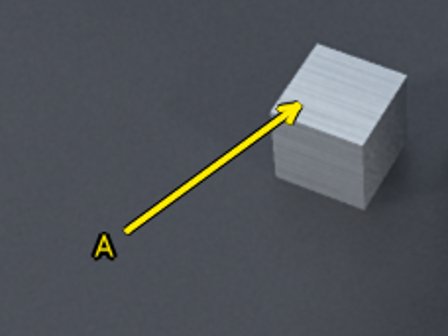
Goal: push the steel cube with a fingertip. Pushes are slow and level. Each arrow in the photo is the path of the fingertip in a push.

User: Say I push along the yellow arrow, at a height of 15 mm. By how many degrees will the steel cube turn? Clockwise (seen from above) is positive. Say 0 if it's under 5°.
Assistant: 28
